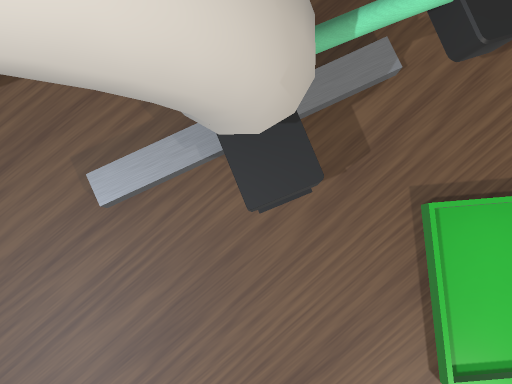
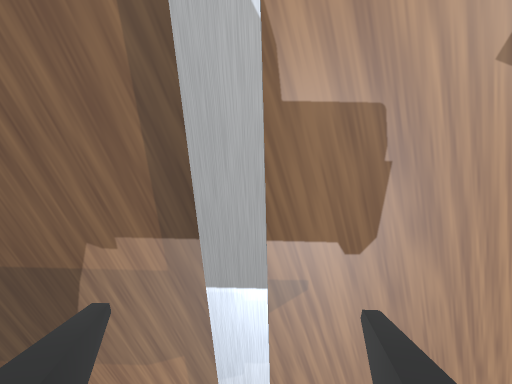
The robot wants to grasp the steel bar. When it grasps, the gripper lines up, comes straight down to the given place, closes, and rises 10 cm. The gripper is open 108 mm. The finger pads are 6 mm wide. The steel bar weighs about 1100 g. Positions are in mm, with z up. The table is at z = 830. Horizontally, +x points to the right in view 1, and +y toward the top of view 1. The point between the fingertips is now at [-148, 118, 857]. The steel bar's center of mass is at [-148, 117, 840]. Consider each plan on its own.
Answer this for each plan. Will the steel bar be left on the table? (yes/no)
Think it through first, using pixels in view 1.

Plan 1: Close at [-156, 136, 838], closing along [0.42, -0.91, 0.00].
Open fingertips: [207, 38] and [265, 161]
Their height above the table: 8 mm
Way in: clear.
The fingers overlap it by 13 mm from their tips.
Width at the pads: 26 mm
Once gripped, the pads press on it head-on.
Weight: about 1100 g
Center of mass: [245, 123], 1 mm horizontally from the middle of where it's gripped
The pads can hold that.
Answer: no

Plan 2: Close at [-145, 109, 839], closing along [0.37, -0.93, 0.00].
Open fingertips: [224, 70] and [275, 198]
Their height above the table: 9 mm
Way in: clear.
The fingers overlap it by 11 mm from their tips.
Width at the pads: 26 mm
Once gripped, the pads press on it head-on.
Weight: about 1100 g
Center of mass: [245, 123], 2 mm horizontally from the middle of where it's gripped
The pads can hold that.
Answer: no

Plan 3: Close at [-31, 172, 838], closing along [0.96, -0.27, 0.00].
Open fingertips: [328, 37] and [461, 72]
Their height above the table: 8 mm
Way in: clear.
The fingers overlap it by 12 mm from their tips.
They meet a corner or a slope.
That's too steep for friction to hold.
Answer: yes

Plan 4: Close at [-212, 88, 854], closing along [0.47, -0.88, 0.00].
Open fingertips: [126, 95] and [192, 221]
Their height above the table: 24 mm
Way in: clear.
Between the pads: nothing. They close 3 mm short of it.
Answer: yes

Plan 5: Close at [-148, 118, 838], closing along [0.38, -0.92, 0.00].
Open fingertips: [219, 60] and [272, 186]
Their height above the table: 8 mm
Way in: clear.
The fingers overlap it by 13 mm from their tips.
Width at the pads: 26 mm
Once gripped, the pads press on it head-on.
Weight: about 1100 g
Center of mass: [245, 123], 2 mm horizontally from the middle of where it's gripped
The pads can hold that.
Answer: no

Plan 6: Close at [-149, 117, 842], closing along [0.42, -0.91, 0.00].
Open fingertips: [215, 60] and [274, 185]
Their height above the table: 12 mm
Way in: clear.
The fingers overlap it by 9 mm from their tips.
Width at the pads: 26 mm
Once gripped, the pads press on it head-on.
Weight: about 1100 g
Center of mass: [245, 123], 1 mm horizontally from the middle of where it's gripped
The pads can hold that.
Answer: no
